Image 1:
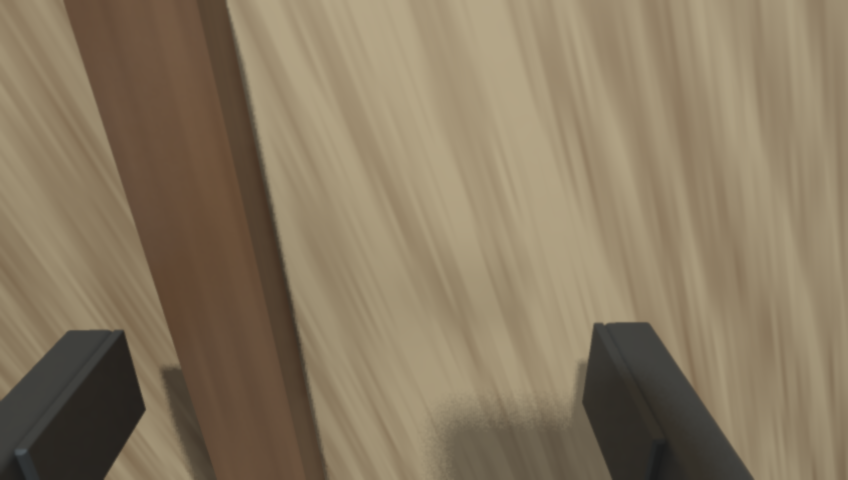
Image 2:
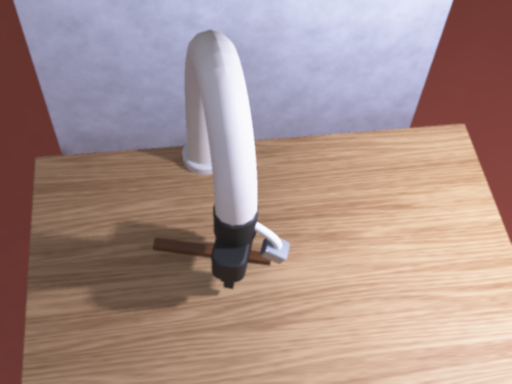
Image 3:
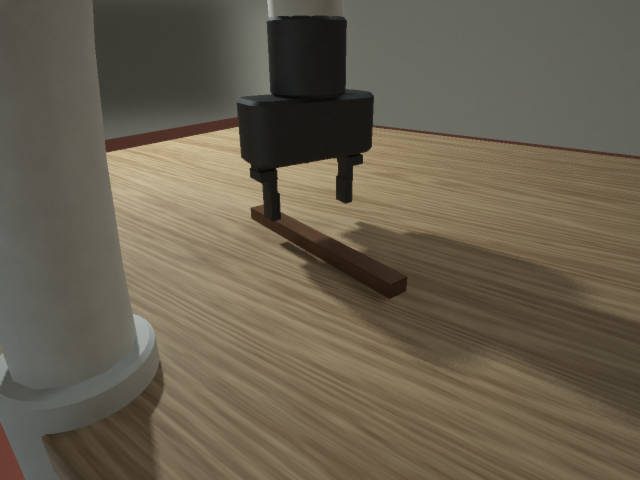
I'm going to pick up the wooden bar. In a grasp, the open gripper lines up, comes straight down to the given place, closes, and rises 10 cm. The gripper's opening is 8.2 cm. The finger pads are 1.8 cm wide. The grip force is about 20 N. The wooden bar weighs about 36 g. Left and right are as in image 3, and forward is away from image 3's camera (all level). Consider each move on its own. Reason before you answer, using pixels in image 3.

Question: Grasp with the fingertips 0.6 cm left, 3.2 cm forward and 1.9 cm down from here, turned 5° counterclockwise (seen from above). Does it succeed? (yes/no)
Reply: Open fingertips: [276, 222] and [331, 206]
Their height above the table: 0.4 cm
Way in: a finger hits the wooden bar at [279, 217].
Answer: no

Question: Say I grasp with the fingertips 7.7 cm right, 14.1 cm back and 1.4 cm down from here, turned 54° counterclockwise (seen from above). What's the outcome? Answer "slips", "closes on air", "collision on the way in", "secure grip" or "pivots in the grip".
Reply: Open fingertips: [410, 316] and [397, 263]
Their height above the table: 0.8 cm
Way in: clear.
The fingers overlap it by 0.6 cm from their tips.
They meet a corner or a slope.
That's too steep for friction to hold.
Answer: slips

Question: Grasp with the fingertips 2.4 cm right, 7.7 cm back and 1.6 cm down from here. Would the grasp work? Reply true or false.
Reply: Open fingertips: [296, 265] and [367, 243]
Their height above the table: 0.6 cm
Way in: clear.
The fingers overlap it by 0.8 cm from their tips.
Width at the pads: 2.0 cm
Once gripped, the pads press on it head-on.
Weight: about 36 g
Center of mass: [315, 242], 3.0 cm horizontally from the middle of where it's gripped
The pads can hold that.
Answer: true

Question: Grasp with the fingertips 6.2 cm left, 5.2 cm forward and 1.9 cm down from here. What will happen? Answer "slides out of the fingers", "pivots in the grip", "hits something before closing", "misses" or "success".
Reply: Open fingertips: [228, 215] and [289, 202]
Their height above the table: 0.4 cm
Way in: clear.
Between the pads: nothing. They close 0.5 cm to the side of it.
Answer: misses

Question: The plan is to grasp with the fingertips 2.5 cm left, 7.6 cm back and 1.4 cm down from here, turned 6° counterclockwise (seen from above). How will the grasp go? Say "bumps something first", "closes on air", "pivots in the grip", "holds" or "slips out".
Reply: Open fingertips: [244, 265] and [316, 240]
Their height above the table: 0.8 cm
Way in: a finger hits the wooden bar at [311, 232].
Answer: bumps something first
